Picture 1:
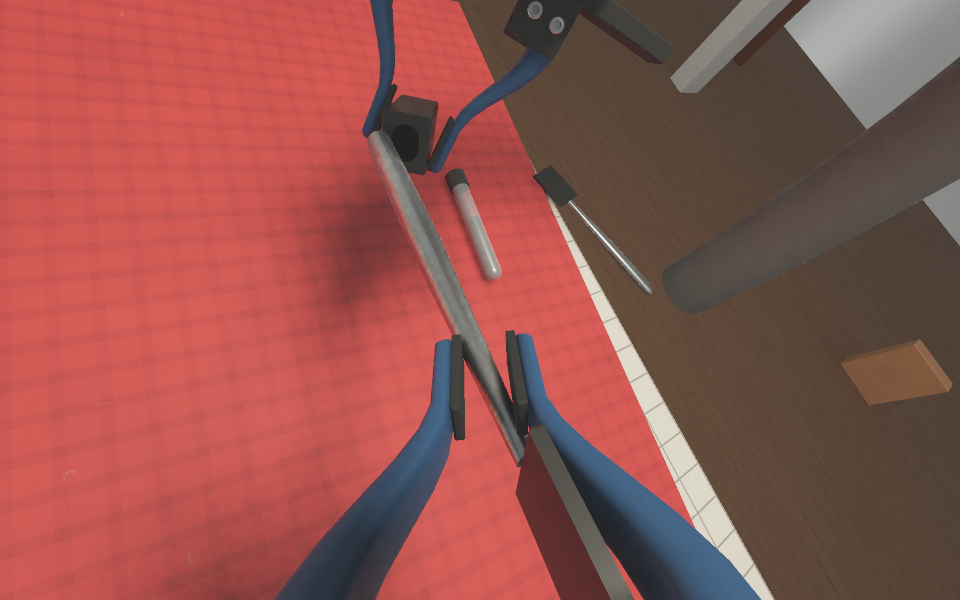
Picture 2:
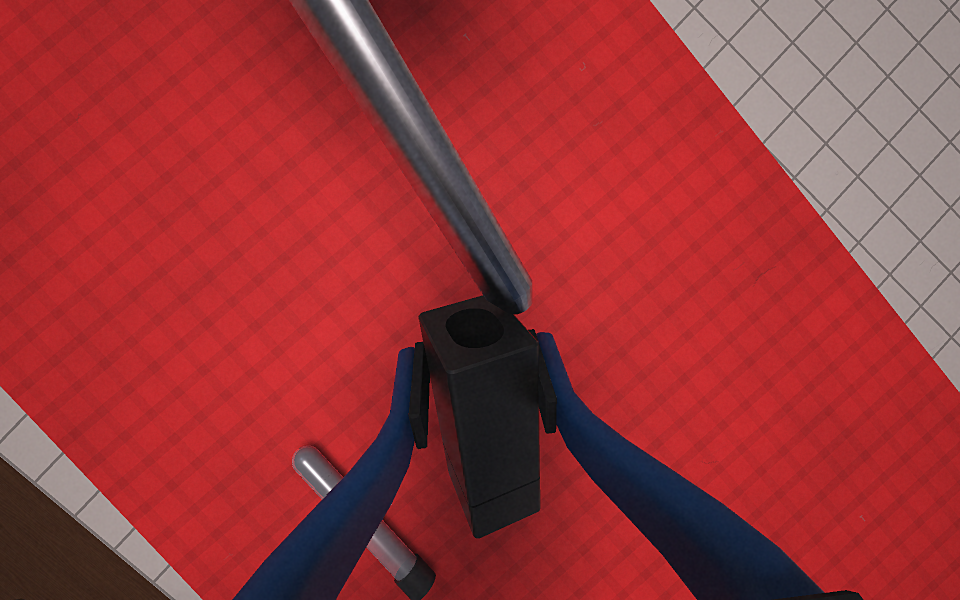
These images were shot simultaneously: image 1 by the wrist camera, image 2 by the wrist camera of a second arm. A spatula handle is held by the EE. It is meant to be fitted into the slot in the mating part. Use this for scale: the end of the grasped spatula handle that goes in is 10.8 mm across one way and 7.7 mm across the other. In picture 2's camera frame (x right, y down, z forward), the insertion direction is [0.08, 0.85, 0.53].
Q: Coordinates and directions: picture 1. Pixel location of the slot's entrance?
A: [404, 143]

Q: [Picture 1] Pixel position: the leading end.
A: [377, 140]

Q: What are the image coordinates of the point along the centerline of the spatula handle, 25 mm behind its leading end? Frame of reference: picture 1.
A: [395, 178]

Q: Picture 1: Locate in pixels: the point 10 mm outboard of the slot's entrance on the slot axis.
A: [401, 149]

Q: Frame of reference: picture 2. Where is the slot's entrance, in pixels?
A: [474, 326]

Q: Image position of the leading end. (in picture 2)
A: [518, 305]

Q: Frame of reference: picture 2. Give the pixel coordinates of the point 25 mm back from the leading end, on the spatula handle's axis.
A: [446, 189]

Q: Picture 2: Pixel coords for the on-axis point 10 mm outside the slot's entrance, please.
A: [468, 278]

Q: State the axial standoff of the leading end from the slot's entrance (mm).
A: 1

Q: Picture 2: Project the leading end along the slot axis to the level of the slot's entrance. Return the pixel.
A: [518, 312]

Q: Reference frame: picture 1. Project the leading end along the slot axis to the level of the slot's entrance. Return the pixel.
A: [378, 139]

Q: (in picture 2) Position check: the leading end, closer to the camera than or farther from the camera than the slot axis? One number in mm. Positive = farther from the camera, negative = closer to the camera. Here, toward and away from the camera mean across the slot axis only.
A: 4

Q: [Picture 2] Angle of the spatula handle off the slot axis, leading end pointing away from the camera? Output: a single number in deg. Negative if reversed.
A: -4

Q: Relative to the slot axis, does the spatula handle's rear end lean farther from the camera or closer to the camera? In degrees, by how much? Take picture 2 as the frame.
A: 4° farther

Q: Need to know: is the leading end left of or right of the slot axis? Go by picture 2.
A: right

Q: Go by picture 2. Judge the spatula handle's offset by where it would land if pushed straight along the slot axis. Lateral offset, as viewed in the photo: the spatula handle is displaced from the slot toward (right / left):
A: Right

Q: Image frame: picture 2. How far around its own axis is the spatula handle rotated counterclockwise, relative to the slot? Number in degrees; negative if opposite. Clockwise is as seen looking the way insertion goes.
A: 15

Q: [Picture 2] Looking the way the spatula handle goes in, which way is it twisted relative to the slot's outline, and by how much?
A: Counterclockwise, 15°

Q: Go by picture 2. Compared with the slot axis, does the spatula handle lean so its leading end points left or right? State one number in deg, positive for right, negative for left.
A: 26

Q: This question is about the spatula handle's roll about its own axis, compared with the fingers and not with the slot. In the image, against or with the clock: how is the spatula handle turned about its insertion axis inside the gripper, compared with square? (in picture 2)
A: with the clock

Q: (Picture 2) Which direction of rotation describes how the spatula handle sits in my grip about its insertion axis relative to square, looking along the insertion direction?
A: Clockwise
